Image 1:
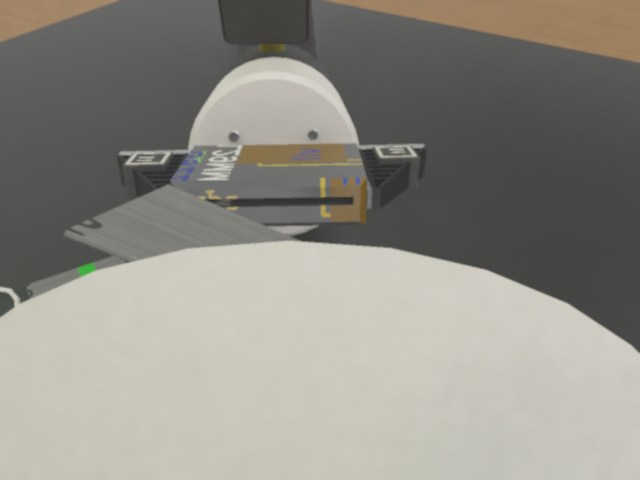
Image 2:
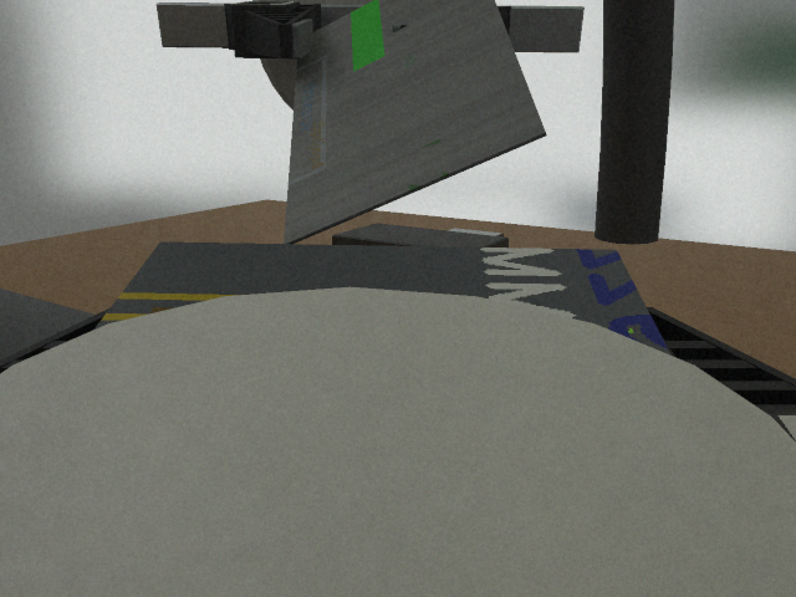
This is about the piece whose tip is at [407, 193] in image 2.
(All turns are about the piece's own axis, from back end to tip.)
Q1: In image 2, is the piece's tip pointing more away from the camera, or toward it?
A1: toward
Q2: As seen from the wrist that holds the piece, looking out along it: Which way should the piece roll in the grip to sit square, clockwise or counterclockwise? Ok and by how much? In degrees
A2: 25 deg counterclockwise
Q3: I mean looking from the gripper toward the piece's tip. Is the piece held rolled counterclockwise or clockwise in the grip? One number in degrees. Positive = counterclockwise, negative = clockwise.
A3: -25
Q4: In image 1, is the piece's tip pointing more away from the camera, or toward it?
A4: away
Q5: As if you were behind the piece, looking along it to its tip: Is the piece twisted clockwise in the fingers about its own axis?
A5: yes
